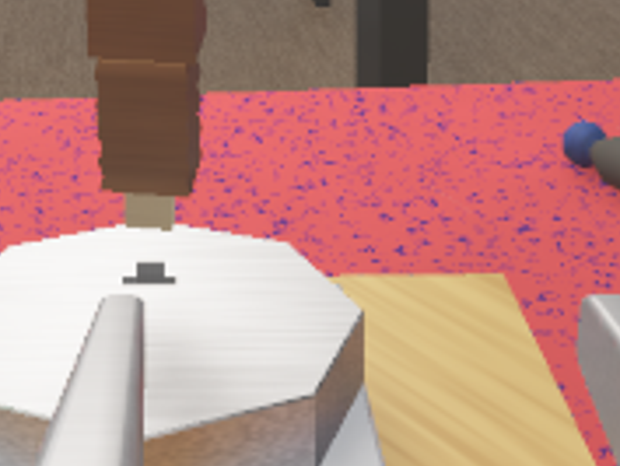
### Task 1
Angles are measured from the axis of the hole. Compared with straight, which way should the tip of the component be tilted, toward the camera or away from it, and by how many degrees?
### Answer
Toward the camera, 10°
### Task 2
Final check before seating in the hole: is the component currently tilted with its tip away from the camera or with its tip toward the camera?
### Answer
It is tilted with its tip 10° away from the camera.
